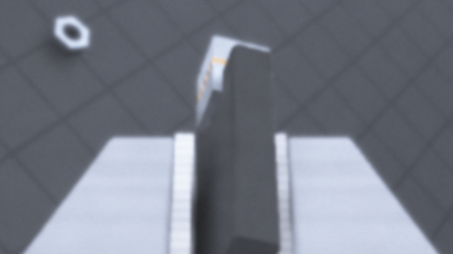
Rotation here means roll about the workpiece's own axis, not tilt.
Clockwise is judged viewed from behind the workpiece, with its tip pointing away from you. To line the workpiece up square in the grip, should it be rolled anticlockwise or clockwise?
anticlockwise
